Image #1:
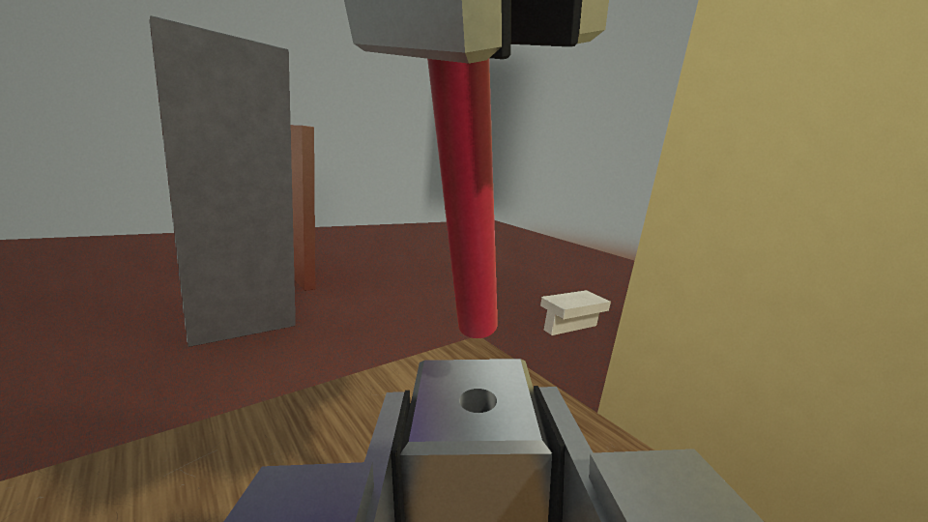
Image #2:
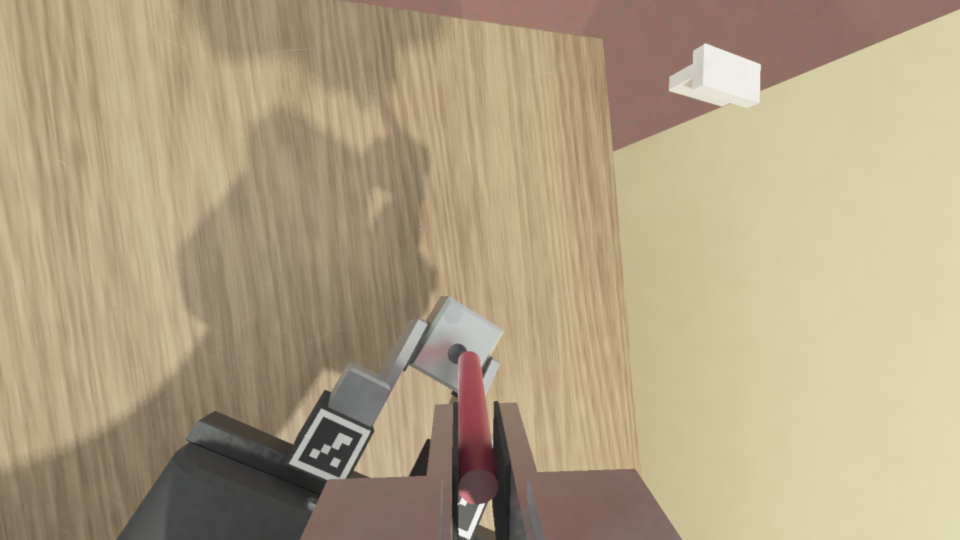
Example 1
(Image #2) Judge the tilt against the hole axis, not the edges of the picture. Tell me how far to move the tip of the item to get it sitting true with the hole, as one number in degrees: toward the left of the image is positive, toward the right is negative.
13°

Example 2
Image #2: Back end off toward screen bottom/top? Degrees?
Toward screen bottom, 14°

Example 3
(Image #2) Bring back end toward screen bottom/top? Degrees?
Toward screen top, 14°

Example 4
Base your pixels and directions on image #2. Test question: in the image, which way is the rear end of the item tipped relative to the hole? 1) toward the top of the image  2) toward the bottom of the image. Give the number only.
2
